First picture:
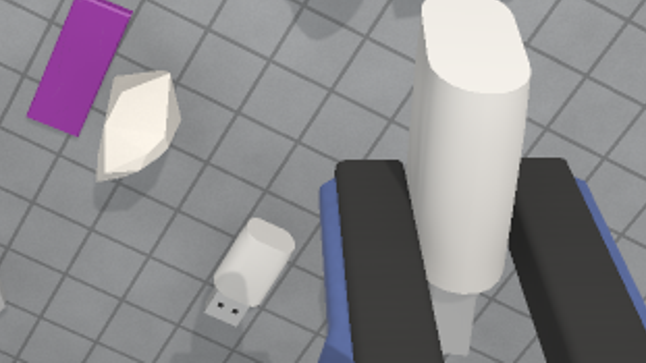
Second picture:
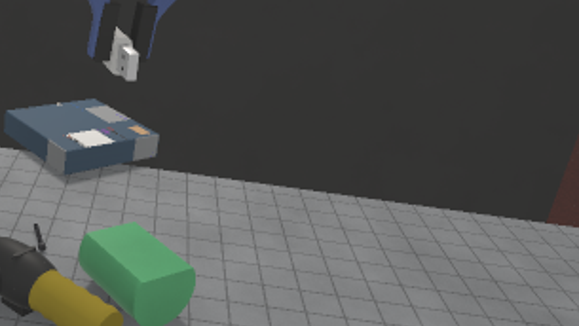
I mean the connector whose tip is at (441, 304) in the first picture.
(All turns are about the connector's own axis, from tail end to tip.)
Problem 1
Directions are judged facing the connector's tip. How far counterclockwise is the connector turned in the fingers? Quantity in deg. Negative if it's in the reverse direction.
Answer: 6
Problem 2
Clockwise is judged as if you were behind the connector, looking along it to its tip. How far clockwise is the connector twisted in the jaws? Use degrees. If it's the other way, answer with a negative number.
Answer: 6
